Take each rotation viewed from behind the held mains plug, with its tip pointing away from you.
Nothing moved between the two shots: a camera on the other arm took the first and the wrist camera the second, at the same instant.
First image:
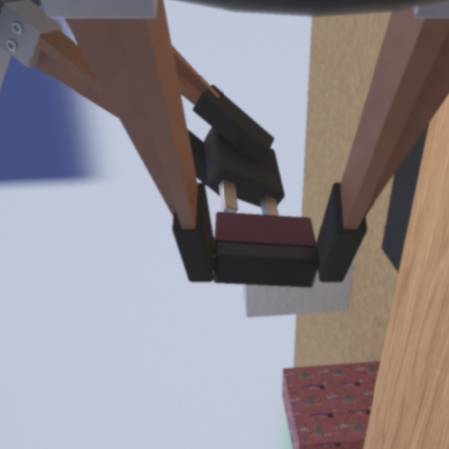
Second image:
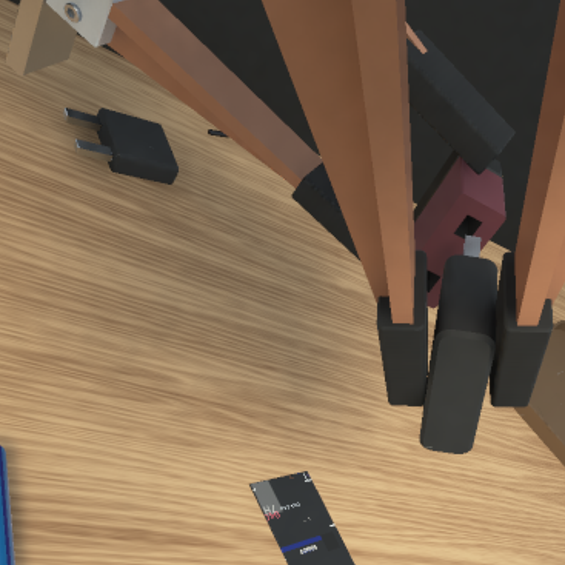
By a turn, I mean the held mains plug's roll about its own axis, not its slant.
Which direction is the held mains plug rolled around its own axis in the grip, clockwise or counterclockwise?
Clockwise

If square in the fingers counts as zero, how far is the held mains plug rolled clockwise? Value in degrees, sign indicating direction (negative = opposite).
+7
